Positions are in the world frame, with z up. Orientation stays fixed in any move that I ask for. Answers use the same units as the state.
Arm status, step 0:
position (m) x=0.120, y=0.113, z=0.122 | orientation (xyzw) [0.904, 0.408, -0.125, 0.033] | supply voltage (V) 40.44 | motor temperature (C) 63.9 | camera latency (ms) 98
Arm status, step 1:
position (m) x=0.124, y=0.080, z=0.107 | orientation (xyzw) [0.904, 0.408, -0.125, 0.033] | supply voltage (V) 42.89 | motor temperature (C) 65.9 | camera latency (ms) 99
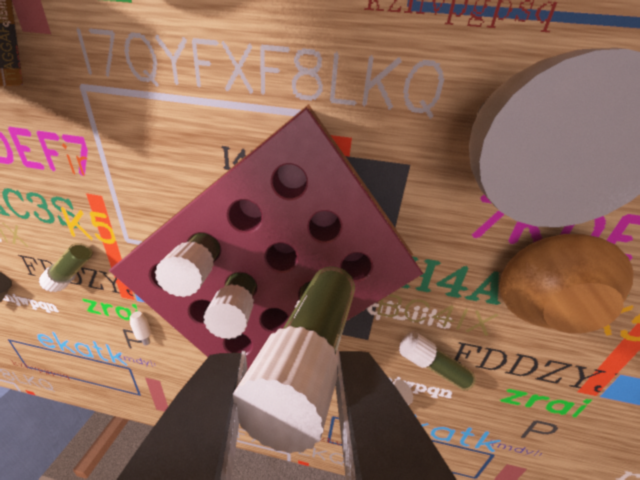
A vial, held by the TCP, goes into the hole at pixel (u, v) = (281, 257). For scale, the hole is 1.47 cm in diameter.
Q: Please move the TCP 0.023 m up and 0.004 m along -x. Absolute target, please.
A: x=0.120, y=0.080, z=0.130
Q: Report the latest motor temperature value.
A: 65.9 C
